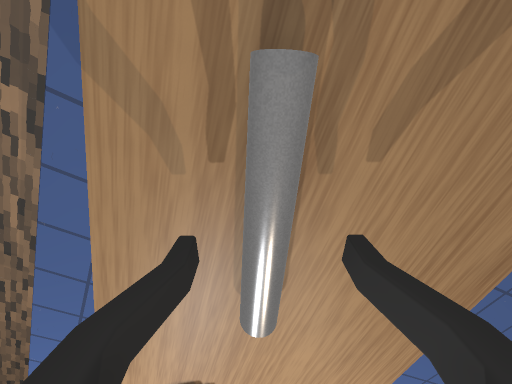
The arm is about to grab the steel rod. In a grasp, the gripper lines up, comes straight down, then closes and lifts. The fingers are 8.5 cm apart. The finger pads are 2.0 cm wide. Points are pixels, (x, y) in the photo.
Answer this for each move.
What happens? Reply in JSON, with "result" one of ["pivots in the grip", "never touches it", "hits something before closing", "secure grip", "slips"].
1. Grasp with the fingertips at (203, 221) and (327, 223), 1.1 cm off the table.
{"result": "secure grip"}
